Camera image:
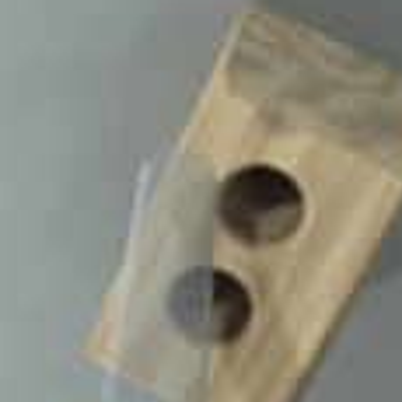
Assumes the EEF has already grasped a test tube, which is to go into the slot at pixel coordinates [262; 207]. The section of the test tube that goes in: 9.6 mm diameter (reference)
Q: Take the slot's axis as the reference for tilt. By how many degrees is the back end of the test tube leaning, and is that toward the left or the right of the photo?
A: 7°, toward the right.

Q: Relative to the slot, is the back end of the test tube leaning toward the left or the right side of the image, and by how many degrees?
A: Toward the right side, 7 degrees

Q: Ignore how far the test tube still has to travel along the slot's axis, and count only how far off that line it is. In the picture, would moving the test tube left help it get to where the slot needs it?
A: No

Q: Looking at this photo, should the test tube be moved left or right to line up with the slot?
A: It should be moved right.

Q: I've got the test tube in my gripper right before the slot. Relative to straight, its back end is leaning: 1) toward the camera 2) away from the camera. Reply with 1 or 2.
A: 2

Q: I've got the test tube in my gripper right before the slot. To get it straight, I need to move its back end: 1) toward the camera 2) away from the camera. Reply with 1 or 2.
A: 1

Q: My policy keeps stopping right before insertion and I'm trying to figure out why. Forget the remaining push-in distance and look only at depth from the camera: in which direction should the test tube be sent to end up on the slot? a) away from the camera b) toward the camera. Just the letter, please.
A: a

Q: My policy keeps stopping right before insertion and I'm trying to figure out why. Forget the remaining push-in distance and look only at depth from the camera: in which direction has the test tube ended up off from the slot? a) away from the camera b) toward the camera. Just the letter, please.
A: b
